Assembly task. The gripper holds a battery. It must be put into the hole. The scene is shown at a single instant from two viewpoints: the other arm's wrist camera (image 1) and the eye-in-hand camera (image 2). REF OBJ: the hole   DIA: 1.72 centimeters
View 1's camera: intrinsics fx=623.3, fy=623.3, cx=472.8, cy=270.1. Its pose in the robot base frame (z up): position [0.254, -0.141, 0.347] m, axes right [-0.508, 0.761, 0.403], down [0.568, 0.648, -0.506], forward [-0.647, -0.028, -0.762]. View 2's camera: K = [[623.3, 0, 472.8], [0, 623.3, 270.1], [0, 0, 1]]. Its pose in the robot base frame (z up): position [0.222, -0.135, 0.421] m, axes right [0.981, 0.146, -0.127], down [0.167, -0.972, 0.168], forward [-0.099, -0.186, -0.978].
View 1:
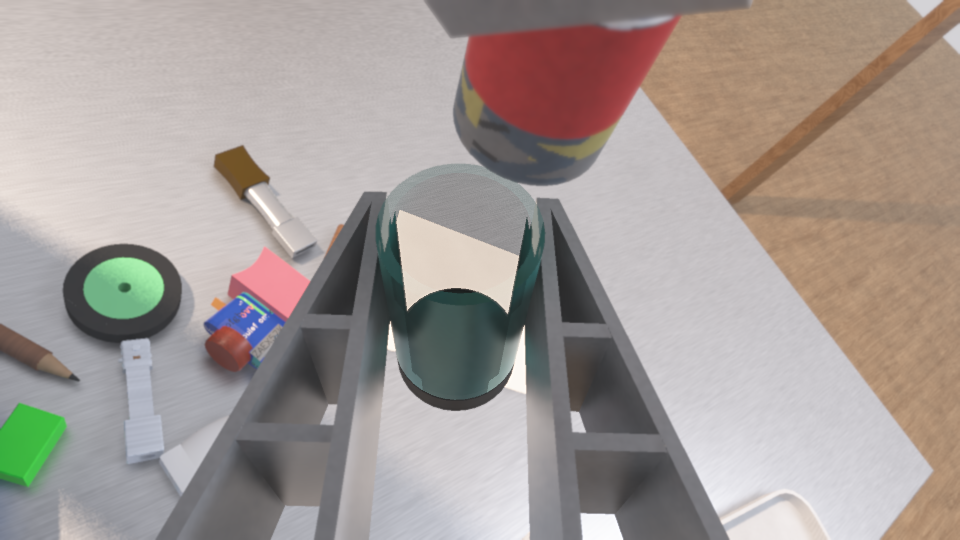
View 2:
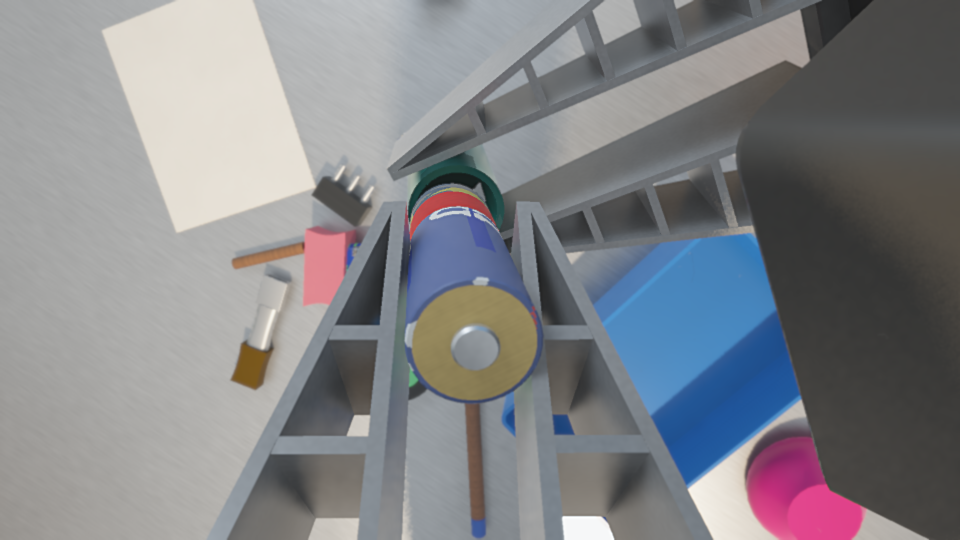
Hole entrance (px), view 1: (460, 229)
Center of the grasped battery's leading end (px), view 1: (528, 124)
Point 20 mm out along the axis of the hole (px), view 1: (464, 107)
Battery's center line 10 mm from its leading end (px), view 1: (560, 42)
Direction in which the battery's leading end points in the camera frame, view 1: [-0.18, 0.44, 0.88]
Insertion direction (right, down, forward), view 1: [-0.04, 0.50, 0.87]
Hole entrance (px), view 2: (456, 211)
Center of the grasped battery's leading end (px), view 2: (450, 223)
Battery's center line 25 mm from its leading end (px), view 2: (459, 267)
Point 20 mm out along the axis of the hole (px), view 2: (464, 253)
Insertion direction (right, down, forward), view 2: [-0.09, -0.46, 0.88]
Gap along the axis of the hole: 19 mm
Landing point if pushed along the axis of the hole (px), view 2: (445, 187)
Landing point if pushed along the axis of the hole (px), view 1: (510, 233)
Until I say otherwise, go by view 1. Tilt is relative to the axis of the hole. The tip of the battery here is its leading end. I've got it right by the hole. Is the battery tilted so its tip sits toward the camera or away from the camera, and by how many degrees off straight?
Tip away from the camera, 2.8°
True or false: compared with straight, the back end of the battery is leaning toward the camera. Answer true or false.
true
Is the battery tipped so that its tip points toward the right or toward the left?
Its tip points toward the left.
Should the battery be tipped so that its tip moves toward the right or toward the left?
Its tip should move toward the right.
